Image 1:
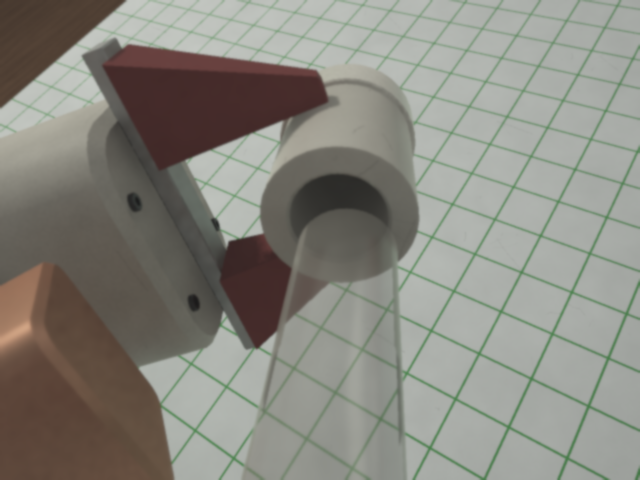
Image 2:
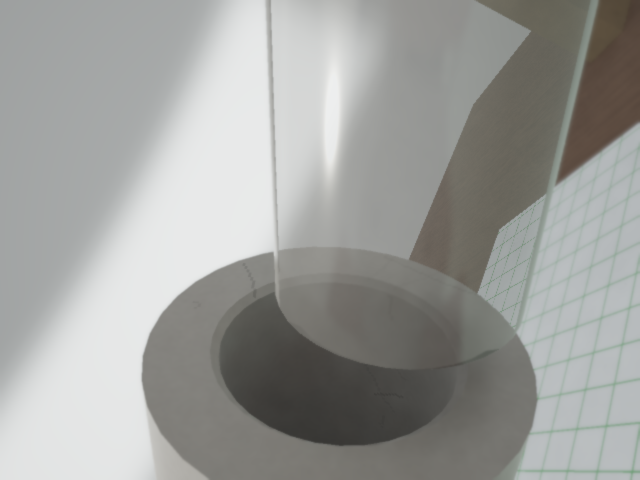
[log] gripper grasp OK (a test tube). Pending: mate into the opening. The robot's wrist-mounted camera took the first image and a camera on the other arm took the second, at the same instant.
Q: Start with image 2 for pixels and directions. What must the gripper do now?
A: Swing the test tube's tail end 2° to the right, pivoting on its tip. Move the test tube 5.1 mm to the left and 1.2 mm nearer to the camera. Then slide it straight in.
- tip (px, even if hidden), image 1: (347, 250)
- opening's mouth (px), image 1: (338, 220)
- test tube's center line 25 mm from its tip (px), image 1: (340, 318)
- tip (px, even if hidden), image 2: (396, 294)
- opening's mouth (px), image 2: (339, 343)
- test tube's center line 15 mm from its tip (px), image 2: (410, 145)
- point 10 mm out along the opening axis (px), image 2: (346, 258)
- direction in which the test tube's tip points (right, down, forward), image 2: [-0.01, 0.87, 0.49]
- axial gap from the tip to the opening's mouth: 5.9 mm
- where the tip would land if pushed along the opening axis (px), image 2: (389, 341)
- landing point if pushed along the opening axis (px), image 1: (348, 236)

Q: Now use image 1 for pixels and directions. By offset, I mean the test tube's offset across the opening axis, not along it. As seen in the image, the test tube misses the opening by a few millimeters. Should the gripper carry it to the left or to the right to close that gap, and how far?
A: To the left, 2.8 mm

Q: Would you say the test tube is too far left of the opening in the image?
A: No
